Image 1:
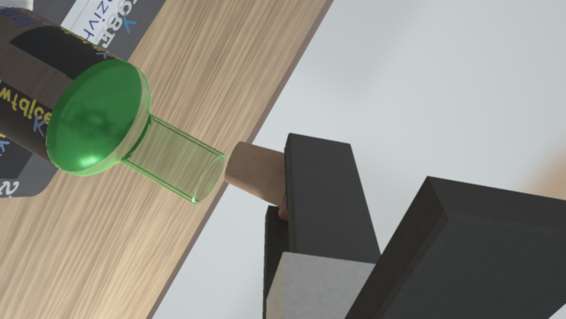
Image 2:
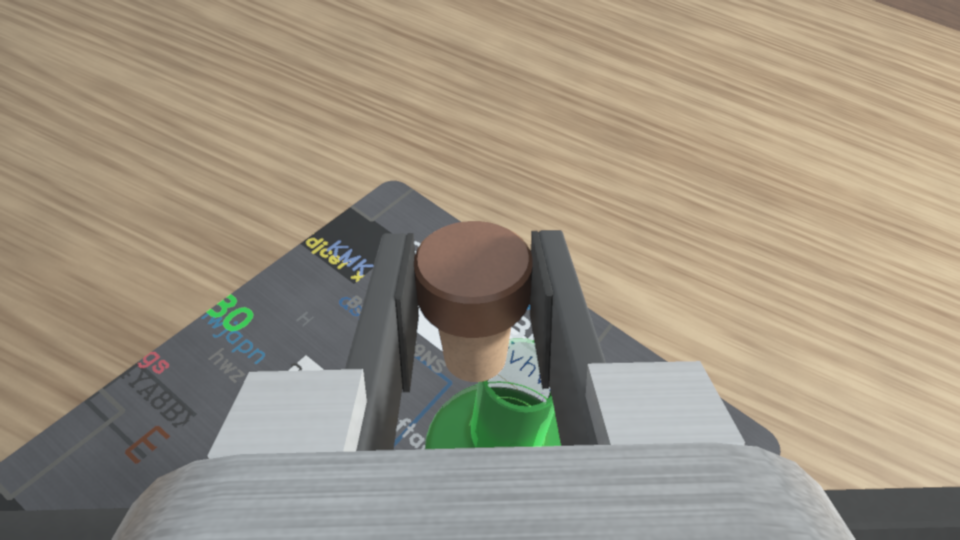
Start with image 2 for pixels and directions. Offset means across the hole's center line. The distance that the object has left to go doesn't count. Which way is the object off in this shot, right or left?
It's off to the left.

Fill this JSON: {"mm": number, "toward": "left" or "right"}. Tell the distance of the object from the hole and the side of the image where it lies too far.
{"mm": 13, "toward": "left"}

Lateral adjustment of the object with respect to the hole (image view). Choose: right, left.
Right

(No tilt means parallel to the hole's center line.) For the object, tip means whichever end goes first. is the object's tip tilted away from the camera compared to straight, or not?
no

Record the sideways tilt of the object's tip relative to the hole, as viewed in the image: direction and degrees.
Right, 6°

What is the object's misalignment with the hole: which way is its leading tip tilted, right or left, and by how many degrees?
Right, 6 degrees
